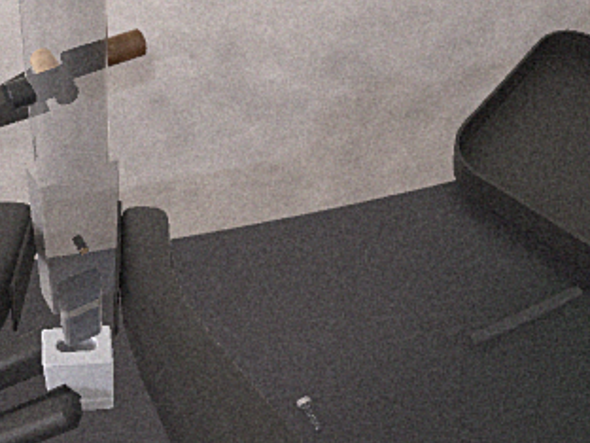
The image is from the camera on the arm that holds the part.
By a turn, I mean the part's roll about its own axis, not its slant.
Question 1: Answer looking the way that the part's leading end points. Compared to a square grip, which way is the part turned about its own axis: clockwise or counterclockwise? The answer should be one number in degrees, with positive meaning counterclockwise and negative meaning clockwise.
30
